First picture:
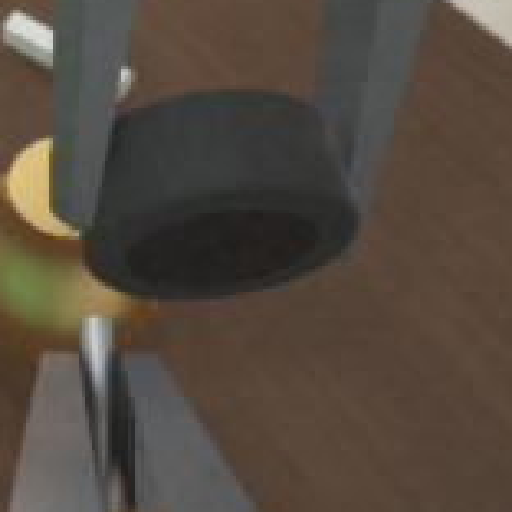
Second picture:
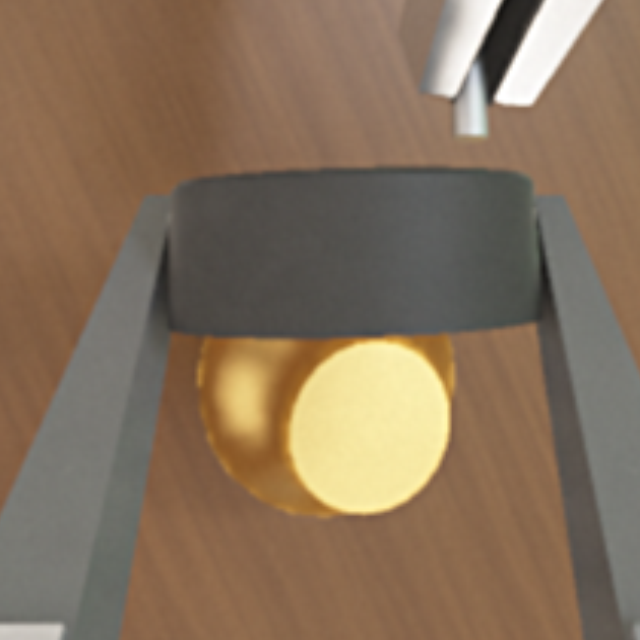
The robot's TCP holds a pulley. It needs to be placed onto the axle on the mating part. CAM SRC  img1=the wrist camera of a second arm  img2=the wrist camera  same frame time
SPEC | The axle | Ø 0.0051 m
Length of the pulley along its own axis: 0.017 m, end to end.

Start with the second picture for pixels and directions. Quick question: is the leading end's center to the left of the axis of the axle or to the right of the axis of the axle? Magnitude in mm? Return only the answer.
Left, 16 mm
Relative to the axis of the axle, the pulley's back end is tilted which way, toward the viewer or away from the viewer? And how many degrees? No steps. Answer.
Away, 6 degrees
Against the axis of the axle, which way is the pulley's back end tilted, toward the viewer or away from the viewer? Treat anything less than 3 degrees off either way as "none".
Away
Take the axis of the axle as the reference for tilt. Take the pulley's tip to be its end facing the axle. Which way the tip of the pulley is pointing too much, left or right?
It points too much to the left.
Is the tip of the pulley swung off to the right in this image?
No.
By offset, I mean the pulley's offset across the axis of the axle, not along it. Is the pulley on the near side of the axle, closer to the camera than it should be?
Yes
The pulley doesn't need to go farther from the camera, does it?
Yes, it does.
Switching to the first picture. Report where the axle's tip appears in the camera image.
(96, 321)
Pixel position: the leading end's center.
(221, 251)
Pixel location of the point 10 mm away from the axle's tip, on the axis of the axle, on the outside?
(93, 260)
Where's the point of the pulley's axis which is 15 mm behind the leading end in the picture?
(202, 167)
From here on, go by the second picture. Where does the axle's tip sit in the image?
(469, 137)
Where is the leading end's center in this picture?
(352, 181)
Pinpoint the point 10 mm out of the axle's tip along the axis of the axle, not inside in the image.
(471, 208)
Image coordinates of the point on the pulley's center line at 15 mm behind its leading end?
(355, 306)
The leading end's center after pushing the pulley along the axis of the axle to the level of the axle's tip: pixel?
(353, 112)
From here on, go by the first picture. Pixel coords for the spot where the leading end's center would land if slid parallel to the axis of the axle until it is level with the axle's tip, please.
(228, 308)
